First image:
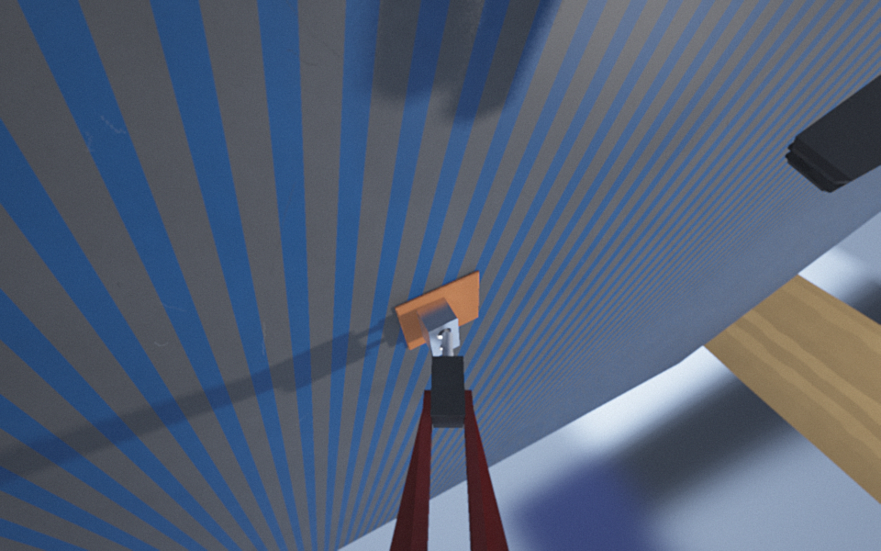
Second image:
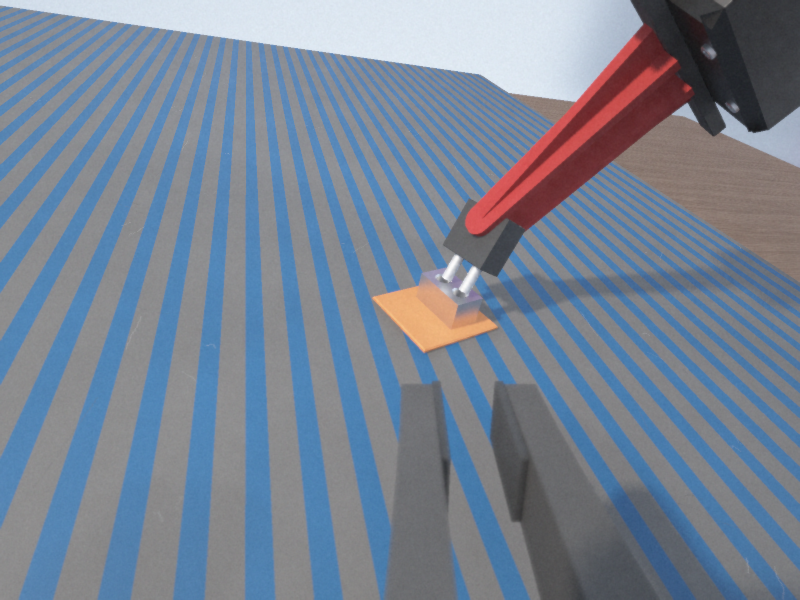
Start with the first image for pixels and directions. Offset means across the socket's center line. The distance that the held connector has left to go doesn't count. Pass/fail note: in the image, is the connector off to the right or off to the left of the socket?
Off to the right

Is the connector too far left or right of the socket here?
right

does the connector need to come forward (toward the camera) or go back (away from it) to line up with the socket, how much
back, 2 mm

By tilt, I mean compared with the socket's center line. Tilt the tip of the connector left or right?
Left

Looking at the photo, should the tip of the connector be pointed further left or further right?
It should be pointed further left.
